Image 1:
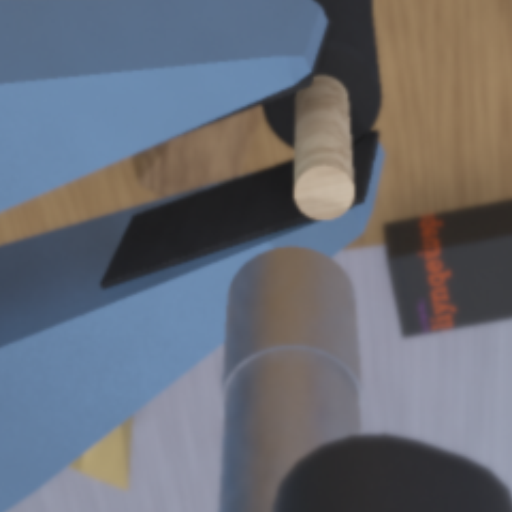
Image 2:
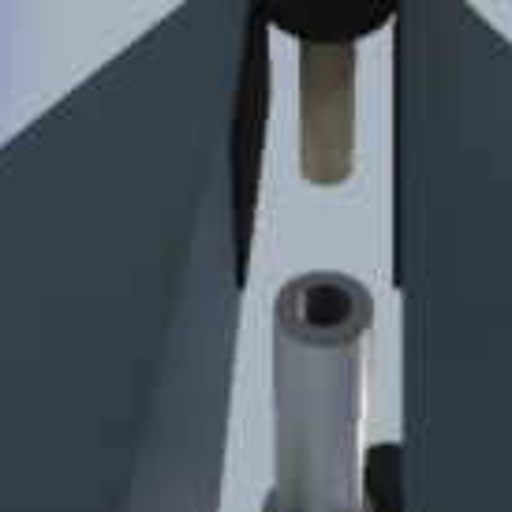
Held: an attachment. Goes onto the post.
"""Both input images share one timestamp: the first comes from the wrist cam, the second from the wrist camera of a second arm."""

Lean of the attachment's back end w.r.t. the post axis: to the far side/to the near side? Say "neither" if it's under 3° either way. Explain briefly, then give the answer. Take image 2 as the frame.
Leading end at [324, 305]
30 mm back along its center line: [318, 491]
If it were straight, that would be at [321, 492]
The difference has a component of 1.0 px to the far side
At about 7.43 px/mm, that's 1.0 / 7.43 = 0.1 mm
Its back end leans asin(0.1 / 30) = 0° that way
Answer: neither
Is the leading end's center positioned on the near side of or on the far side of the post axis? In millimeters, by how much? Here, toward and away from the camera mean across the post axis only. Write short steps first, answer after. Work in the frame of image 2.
Image 2: leading end at [324, 305], post at [326, 167]
Image 1: leading end at [291, 301], post at [324, 193]
Let g be the gap along the axis, d the offset away from image 2's camera, and s the offset to the right in image 2
s ≈ -0.1 mm
In image 2 it looks 14.1 mm out along the axis: 0.74 g - 0.67 d = 14.1
In image 1 it looks -2.9 mm across the axis (right is positive): 0.94 d - 0.35 s = -2.9
Solving: g = 16.2 mm, d = -3.1 mm
Answer: Near side, 3.1 mm
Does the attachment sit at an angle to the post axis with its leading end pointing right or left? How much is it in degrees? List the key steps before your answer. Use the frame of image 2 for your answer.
Leading end at [324, 305]
30 mm back along its center line: [318, 491]
If it were straight, that would be at [321, 492]
The difference has a component of 3.8 px left
At about 8.86 px/mm, that's 3.8 / 8.86 = 0.4 mm
Its back end leans asin(0.4 / 30) = 1° that way, so its leading end points right
Answer: Right, 1°
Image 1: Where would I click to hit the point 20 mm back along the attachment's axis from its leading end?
[292, 456]
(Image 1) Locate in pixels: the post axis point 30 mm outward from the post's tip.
[329, 387]
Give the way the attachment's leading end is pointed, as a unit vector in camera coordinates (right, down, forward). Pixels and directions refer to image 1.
[0.00, -0.66, 0.75]
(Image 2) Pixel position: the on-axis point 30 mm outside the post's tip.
[323, 372]
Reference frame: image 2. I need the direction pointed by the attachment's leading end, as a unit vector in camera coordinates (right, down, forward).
[0.05, -0.83, -0.56]
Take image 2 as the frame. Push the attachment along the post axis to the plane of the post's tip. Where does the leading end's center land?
[325, 189]
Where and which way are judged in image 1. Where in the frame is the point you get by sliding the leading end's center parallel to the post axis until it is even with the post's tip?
[292, 206]
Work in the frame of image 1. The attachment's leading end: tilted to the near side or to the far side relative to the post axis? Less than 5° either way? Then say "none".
none
